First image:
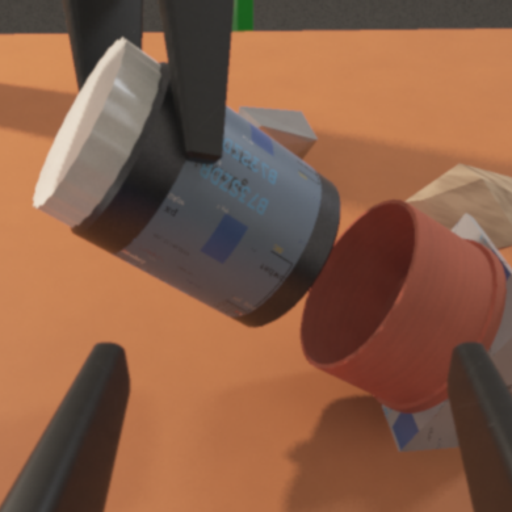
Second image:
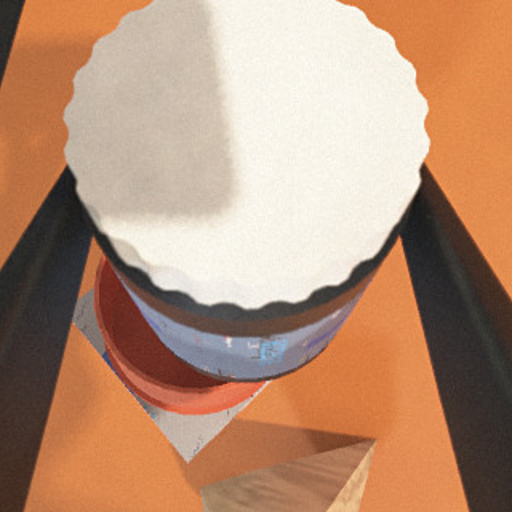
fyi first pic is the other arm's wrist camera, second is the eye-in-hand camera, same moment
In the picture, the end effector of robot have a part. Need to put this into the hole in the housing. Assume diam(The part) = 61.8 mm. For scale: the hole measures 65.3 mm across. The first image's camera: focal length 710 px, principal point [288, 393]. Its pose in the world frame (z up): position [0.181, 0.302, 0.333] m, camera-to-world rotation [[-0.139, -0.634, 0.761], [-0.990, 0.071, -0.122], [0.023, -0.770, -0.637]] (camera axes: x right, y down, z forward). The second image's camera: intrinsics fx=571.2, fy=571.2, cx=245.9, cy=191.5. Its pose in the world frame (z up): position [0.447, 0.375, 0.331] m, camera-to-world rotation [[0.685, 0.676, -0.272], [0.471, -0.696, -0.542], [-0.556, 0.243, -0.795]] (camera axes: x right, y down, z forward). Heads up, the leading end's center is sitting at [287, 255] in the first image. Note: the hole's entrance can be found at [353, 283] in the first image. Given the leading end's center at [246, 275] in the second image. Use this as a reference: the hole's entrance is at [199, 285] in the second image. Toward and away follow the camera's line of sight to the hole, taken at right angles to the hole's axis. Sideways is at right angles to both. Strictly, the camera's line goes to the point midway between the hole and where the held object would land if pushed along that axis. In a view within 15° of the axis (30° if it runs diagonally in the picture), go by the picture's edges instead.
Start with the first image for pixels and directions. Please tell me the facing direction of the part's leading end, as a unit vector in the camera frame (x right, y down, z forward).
[0.76, 0.38, 0.52]
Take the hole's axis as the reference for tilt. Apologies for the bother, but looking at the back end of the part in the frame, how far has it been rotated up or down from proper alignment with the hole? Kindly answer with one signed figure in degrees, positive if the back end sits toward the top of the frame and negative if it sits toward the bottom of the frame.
+3°
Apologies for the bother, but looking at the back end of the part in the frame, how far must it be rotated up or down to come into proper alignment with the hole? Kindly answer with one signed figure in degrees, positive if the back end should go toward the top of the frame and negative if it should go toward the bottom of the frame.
-3°
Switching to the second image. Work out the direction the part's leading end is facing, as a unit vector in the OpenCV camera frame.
[0.00, 0.44, 0.90]
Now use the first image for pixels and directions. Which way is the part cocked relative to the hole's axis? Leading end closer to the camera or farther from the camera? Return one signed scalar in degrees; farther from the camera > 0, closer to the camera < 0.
4
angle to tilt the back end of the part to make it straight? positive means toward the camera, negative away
-4°
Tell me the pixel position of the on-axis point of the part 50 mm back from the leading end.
[174, 184]
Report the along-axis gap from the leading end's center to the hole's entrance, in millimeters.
23.0 mm
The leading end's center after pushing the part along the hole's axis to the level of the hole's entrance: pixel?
[335, 281]
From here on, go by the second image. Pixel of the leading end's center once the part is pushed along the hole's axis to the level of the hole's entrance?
[240, 297]
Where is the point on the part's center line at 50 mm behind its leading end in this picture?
[246, 204]
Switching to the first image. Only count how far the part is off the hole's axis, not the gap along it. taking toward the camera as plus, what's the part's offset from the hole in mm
-13.9 mm
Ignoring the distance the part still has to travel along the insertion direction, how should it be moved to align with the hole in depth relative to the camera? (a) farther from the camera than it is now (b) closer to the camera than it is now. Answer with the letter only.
b
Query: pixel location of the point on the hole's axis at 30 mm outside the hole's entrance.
[288, 246]
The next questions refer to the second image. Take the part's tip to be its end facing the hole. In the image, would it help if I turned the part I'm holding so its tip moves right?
No
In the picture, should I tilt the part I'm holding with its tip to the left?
Yes
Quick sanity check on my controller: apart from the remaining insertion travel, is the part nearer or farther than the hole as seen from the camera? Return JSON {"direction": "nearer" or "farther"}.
{"direction": "nearer"}
